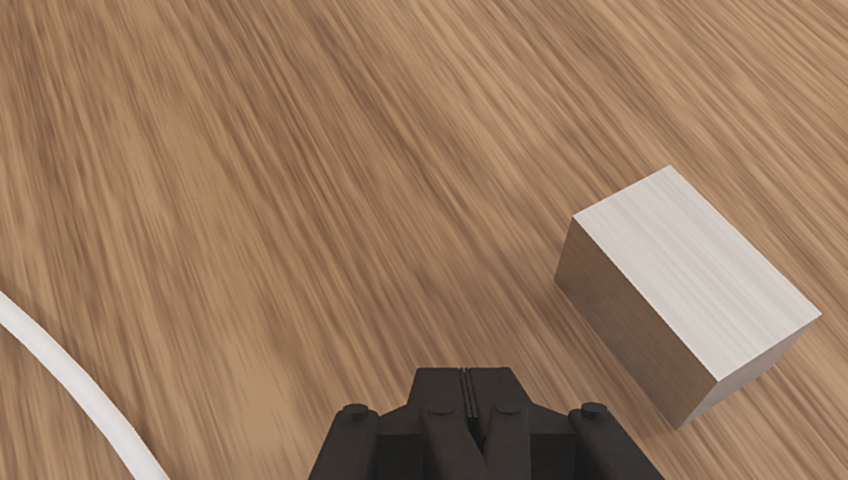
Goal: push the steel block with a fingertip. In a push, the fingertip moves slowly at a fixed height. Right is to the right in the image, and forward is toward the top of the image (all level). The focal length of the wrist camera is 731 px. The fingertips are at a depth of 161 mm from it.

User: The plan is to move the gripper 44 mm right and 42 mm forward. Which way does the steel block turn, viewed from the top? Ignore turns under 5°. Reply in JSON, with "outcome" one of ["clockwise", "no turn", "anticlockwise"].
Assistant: {"outcome": "clockwise"}
